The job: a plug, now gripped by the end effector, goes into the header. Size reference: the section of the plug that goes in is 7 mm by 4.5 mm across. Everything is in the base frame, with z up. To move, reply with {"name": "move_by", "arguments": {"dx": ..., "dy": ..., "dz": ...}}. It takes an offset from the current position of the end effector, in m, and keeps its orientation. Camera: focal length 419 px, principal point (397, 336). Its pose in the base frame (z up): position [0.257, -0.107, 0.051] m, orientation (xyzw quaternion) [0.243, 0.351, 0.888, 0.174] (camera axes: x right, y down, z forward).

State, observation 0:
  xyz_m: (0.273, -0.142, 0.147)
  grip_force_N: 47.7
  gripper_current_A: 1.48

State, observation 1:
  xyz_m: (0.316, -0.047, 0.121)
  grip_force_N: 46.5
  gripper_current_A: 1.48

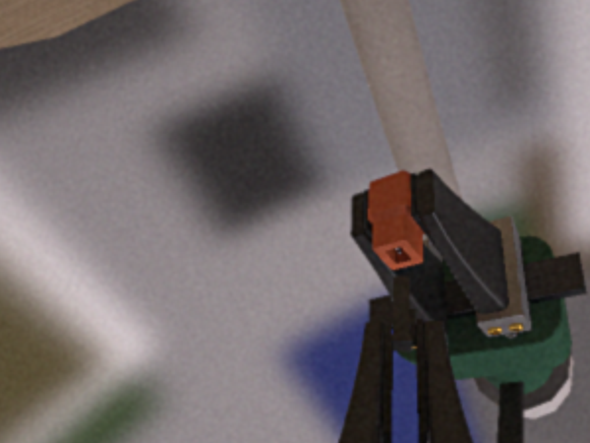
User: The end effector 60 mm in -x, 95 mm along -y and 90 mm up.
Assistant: {"name": "move_by", "arguments": {"dx": -0.060, "dy": -0.095, "dz": 0.090}}
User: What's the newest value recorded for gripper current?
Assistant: 1.48 A
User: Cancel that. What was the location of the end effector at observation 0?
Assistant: (0.273, -0.142, 0.147)
